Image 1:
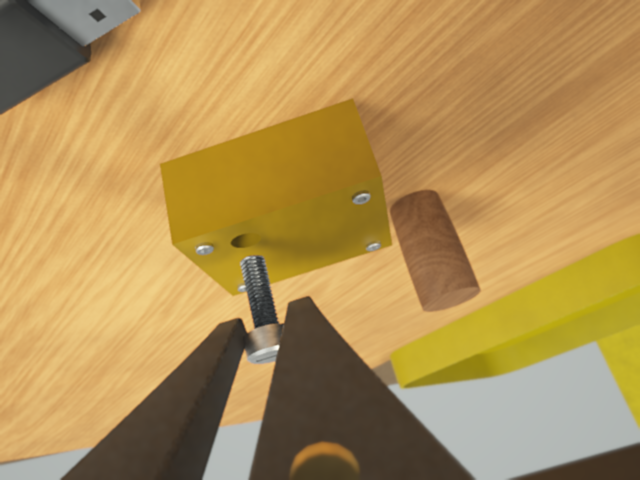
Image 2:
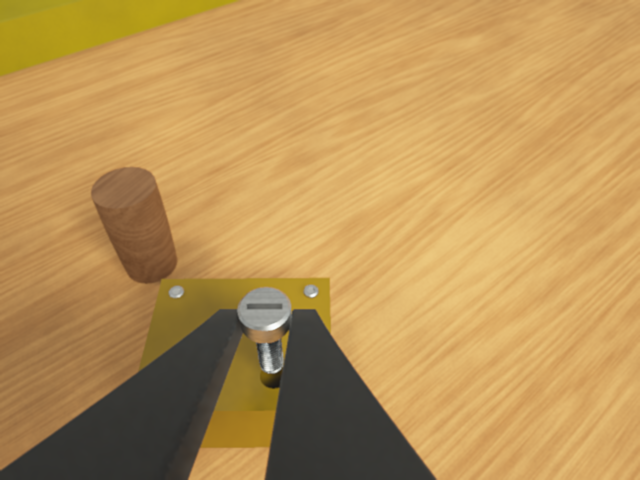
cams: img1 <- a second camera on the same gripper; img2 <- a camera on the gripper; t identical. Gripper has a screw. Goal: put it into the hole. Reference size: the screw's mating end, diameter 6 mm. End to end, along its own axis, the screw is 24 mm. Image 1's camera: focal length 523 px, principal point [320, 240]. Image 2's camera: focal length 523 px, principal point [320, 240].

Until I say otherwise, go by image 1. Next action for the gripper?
It's lined up and straight, so slide it straight in.
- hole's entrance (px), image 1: [245, 240]
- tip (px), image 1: [252, 260]
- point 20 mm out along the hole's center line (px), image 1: [263, 318]
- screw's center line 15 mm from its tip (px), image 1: [265, 319]
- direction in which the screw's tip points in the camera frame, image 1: [-0.25, -0.87, 0.42]
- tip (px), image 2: [271, 362]
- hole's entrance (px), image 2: [274, 375]
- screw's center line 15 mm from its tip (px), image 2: [267, 328]
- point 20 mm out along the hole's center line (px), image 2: [268, 331]
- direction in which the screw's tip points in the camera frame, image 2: [0.00, 0.68, 0.73]
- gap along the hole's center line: 5.2 mm
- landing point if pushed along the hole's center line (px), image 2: [273, 373]
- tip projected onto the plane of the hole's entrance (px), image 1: [248, 241]
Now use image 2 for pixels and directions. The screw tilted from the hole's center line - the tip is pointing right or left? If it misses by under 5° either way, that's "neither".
neither
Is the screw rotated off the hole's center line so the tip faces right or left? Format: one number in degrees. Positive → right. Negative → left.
0
